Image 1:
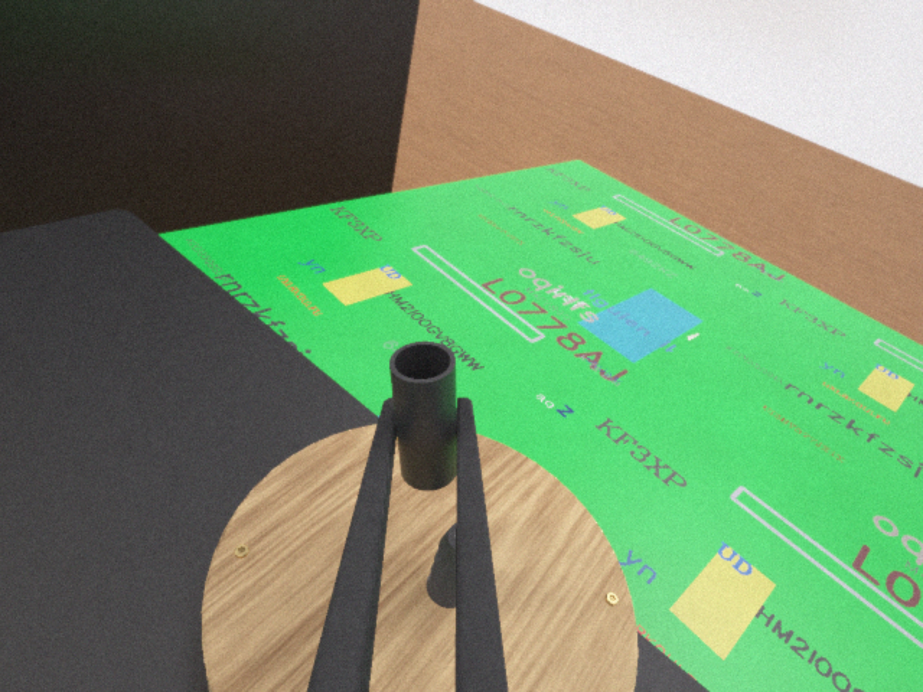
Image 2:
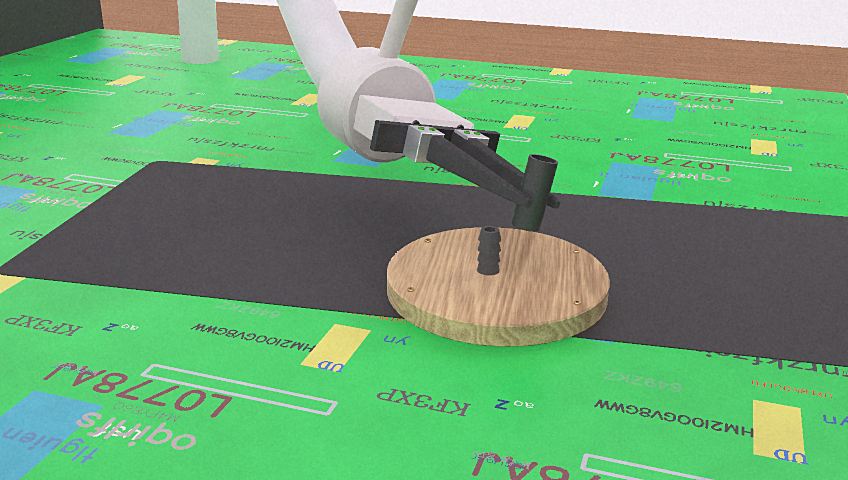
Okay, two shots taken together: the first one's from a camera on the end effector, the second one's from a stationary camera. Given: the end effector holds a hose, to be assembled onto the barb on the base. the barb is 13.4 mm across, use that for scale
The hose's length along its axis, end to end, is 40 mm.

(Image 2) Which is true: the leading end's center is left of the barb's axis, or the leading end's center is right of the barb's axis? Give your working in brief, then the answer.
Leading end at (525, 226), barb at (490, 229)
Gap along the axis ≈ 6.0 mm
Pushed straight on, it lands at (524, 236)
Its miss has a component of 35.0 px right
Scale that way ≈ 1.78 px/mm
Offset = 35.0 / 1.78 = 19.7 mm
=> Right

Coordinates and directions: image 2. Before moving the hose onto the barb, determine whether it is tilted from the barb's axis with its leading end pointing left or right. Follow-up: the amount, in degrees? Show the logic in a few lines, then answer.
Leading end at (525, 226)
30 mm back along its center line: (539, 175)
If it were straight, that would be at (528, 175)
The difference has a component of 10.4 px right
At about 1.85 px/mm, that's 10.4 / 1.85 = 5.6 mm
Its tail end leans asin(5.6 / 30) = 11° that way, so its leading end points left
=> Left, 11°

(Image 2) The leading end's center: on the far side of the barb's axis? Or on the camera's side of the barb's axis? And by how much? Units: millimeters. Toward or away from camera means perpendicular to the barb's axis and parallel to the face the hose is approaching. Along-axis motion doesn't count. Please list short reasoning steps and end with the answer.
Image 2: leading end at (525, 226), barb at (490, 229)
Image 1: leading end at (429, 468), barb at (466, 537)
Let g be the gap along the axis, d the offset away from image 2's camera, and s the offset to the right in image 2
s ≈ 19.6 mm
In image 2 it looks 2.6 mm out along the axis: 0.92 g + 0.4 d - 0.01 s = 2.6
In image 1 it looks 13.5 mm out along the axis: 0.58 g - 0.78 d + 0.24 s = 13.5
Solving: g = 6.0 mm, d = -6.8 mm
=> Camera's side, 6.8 mm

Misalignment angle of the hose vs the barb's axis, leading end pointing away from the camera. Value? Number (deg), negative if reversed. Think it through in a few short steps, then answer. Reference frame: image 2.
Leading end at (525, 226)
30 mm back along its center line: (539, 175)
If it were straight, that would be at (528, 175)
The difference has a component of 2.0 px away from the camera
At about 0.62 px/mm, that's 2.0 / 0.62 = 3.2 mm
Its tail end leans asin(3.2 / 30) = 6° that way, so its leading end points towards the camera
=> -6
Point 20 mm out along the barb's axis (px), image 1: (483, 492)
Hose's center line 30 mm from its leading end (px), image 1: (424, 390)
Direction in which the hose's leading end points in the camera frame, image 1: [0.01, 0.80, 0.61]
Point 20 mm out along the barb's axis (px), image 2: (491, 196)
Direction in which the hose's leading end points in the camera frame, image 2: [-0.21, 0.92, 0.33]
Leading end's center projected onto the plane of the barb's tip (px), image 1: (425, 481)

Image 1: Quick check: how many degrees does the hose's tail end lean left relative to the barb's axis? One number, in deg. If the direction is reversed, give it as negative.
+12

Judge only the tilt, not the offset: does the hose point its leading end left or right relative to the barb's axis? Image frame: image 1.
Right
